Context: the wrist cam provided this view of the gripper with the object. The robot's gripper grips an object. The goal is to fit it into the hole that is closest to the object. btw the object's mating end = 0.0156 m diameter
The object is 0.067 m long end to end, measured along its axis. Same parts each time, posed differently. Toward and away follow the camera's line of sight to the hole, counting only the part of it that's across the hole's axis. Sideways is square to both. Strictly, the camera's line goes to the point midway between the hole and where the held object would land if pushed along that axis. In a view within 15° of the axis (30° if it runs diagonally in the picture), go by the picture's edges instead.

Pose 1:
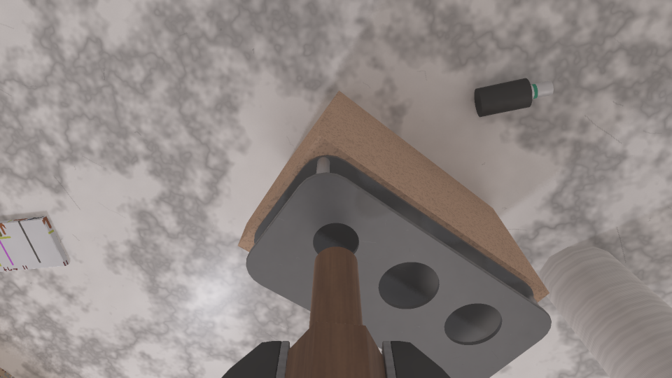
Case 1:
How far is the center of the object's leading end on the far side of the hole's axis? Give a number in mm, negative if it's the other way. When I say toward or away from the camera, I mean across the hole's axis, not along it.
0

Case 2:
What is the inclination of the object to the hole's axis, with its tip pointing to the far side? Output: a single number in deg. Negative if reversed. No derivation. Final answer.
0

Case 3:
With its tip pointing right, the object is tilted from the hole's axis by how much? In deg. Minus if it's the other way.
0
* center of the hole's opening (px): (336, 242)

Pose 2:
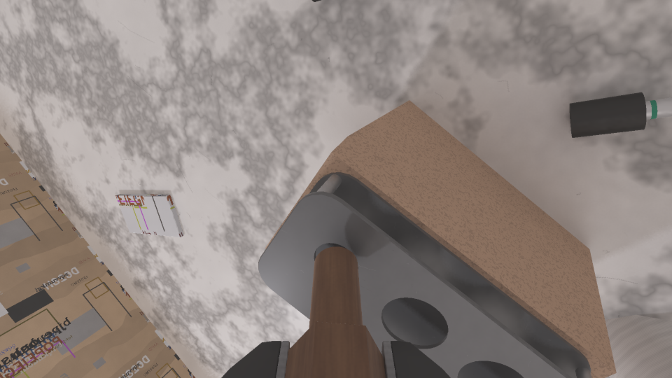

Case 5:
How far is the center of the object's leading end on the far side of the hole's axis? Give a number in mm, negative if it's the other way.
-5

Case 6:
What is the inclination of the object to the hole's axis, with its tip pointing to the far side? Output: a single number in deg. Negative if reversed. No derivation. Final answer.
10

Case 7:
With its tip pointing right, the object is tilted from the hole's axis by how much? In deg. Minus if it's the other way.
-19
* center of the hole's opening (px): (335, 263)

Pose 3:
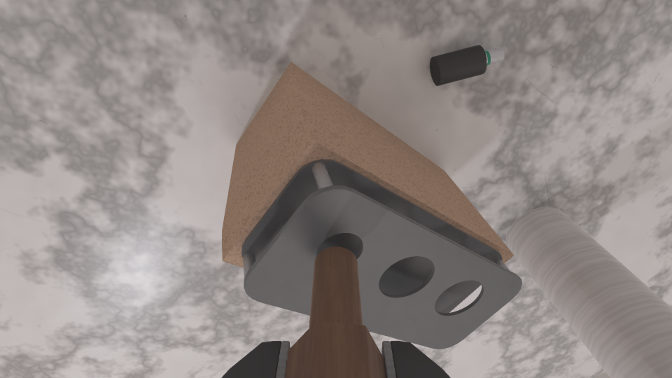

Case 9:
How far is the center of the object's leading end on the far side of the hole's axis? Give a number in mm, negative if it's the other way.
-1

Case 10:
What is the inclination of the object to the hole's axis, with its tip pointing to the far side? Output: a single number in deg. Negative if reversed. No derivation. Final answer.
13

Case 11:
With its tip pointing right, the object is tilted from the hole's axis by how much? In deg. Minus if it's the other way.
11
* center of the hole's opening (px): (340, 251)

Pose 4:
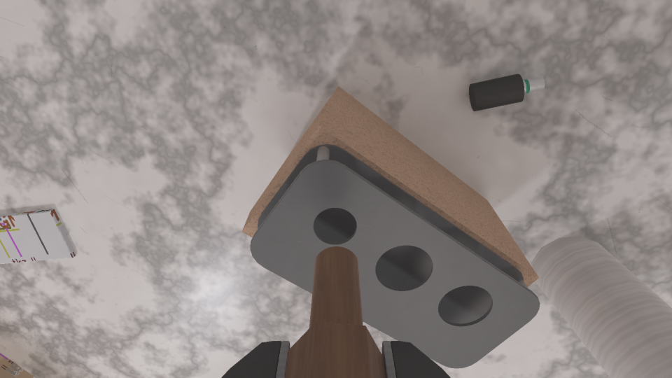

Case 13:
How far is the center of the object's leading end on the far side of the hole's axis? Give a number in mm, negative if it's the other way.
1

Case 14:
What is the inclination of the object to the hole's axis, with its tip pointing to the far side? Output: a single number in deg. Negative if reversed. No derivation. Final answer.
0

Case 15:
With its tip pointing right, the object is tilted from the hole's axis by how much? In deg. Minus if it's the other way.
0
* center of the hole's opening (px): (335, 226)

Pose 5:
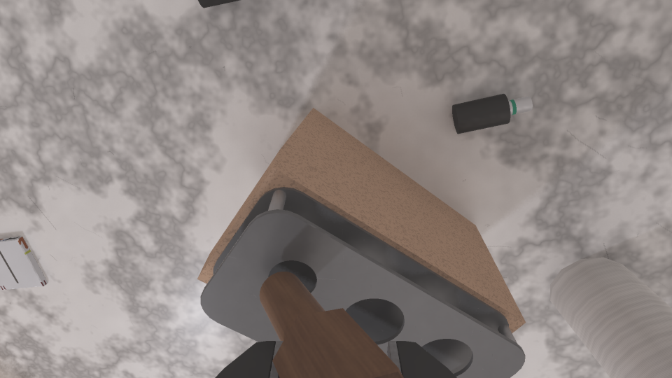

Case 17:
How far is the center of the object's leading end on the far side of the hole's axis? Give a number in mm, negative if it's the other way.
2

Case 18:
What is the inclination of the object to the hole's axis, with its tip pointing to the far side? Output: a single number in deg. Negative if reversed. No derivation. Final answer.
21

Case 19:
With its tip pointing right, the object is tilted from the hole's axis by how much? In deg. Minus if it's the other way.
-20
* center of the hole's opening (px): (292, 280)

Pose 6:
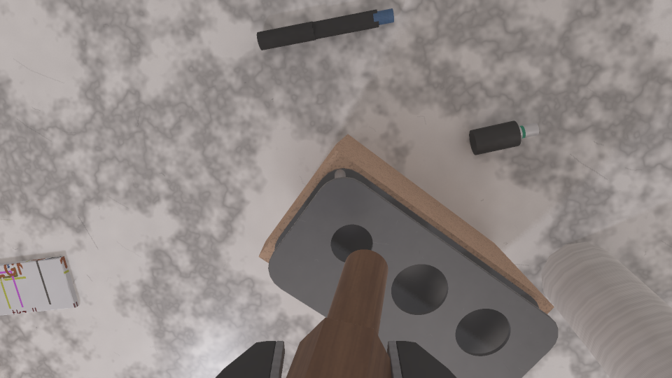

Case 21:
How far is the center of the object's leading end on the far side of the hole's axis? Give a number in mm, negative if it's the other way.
-2

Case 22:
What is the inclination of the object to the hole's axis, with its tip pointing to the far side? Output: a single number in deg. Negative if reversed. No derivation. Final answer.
-8

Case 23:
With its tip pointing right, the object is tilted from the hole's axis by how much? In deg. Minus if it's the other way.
14
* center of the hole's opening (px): (351, 244)

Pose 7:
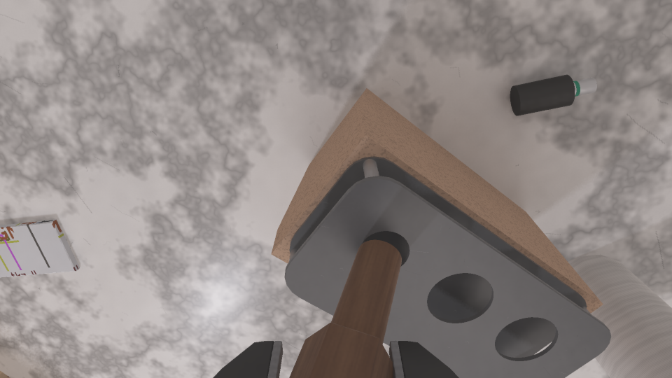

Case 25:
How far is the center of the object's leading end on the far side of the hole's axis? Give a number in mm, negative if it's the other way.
-1

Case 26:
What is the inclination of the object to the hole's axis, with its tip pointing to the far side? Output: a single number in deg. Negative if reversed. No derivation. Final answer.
-4

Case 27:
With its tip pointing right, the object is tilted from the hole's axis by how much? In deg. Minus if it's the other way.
19
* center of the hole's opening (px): (384, 252)

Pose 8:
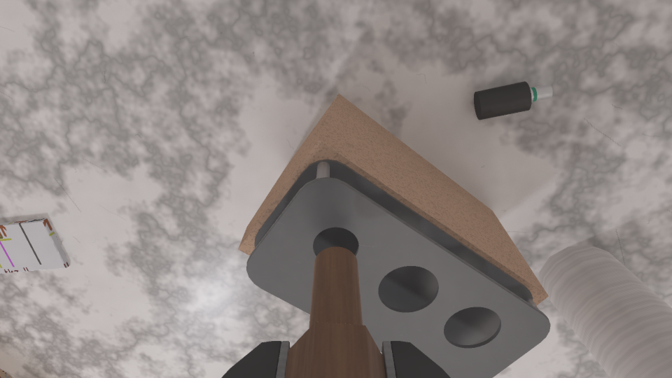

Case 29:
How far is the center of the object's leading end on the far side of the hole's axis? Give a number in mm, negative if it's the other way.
-2

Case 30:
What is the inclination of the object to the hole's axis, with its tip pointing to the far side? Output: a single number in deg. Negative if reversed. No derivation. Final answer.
0

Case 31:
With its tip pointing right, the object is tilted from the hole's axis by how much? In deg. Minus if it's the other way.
0
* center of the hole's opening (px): (335, 246)
